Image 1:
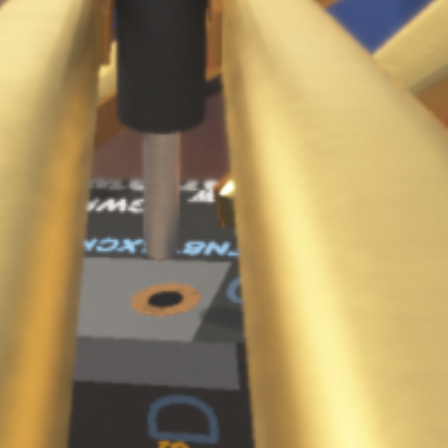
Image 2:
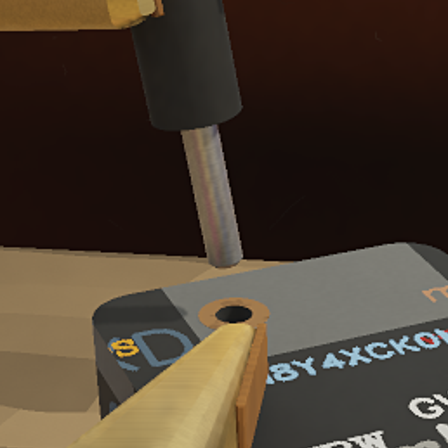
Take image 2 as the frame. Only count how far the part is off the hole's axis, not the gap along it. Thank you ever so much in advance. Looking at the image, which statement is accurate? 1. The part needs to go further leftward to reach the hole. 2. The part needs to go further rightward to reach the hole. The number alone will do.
2
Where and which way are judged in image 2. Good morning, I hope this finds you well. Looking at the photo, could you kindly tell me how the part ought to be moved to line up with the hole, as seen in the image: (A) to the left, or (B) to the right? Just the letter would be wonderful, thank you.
B
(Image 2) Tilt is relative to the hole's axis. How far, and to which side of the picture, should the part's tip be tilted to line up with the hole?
8° to the left
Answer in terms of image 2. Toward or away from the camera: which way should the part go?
Toward the camera
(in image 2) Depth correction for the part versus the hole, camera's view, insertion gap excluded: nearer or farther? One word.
nearer
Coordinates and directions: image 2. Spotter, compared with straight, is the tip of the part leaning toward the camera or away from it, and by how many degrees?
Toward the camera, 3°
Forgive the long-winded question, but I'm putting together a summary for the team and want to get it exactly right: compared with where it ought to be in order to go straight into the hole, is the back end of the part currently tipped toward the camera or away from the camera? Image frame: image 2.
Away
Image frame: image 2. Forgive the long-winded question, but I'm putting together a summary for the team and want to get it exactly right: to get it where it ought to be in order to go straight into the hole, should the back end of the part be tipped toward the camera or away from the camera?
Toward
